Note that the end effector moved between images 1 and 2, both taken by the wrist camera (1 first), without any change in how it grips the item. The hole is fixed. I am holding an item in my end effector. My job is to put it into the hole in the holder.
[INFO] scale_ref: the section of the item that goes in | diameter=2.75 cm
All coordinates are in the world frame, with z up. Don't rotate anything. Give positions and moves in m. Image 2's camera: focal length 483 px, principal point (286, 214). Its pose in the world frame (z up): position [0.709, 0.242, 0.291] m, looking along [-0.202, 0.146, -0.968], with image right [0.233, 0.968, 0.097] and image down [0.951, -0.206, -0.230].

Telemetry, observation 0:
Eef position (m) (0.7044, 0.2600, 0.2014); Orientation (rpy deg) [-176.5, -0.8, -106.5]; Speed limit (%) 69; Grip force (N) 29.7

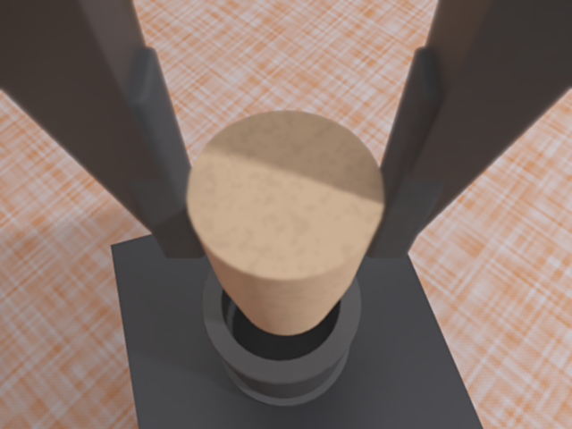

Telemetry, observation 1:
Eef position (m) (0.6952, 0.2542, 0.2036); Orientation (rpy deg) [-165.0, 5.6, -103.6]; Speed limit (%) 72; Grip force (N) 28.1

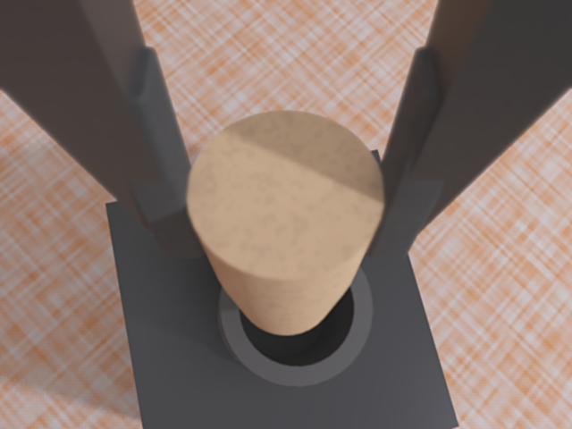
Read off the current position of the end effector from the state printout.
(0.6952, 0.2542, 0.2036)
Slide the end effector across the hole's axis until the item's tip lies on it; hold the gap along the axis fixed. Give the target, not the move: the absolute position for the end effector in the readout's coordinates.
(0.6998, 0.2570, 0.2036)
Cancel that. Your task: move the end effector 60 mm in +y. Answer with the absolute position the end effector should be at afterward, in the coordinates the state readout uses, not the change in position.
(0.6952, 0.3142, 0.2036)
